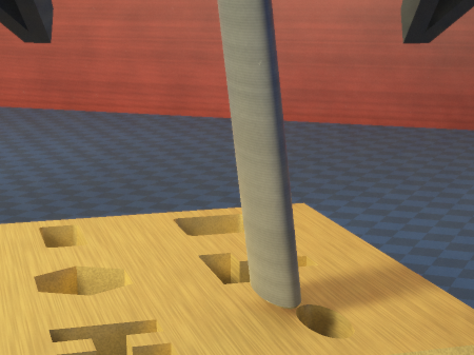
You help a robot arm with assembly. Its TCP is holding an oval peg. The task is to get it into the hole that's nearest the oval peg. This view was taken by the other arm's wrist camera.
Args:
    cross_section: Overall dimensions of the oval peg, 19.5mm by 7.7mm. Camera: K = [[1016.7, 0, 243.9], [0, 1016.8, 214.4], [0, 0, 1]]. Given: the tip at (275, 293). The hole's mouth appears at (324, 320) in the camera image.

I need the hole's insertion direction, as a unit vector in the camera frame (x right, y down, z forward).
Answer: [0.01, 0.97, 0.23]
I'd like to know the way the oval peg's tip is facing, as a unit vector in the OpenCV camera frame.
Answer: [0.11, 0.94, 0.32]
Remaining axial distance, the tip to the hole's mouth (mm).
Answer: 2.8 mm
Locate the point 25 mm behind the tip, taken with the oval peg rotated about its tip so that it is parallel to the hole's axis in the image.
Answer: (275, 172)
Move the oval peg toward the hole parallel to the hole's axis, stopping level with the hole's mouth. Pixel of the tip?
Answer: (275, 306)
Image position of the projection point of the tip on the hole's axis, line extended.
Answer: (324, 306)
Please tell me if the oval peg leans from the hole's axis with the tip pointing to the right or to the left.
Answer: right
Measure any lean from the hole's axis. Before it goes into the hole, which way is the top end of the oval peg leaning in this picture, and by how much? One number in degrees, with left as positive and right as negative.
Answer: 6°
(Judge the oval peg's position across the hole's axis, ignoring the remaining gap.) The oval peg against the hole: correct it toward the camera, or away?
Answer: toward the camera
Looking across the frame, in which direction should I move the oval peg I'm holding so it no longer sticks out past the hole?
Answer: To the right.
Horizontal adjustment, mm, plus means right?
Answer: 9.7 mm
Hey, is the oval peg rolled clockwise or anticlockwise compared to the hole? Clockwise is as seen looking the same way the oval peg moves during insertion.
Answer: anticlockwise
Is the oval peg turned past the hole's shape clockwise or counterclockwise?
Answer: counterclockwise
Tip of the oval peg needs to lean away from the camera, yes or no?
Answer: No
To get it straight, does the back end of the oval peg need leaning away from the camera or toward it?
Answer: Away from the camera
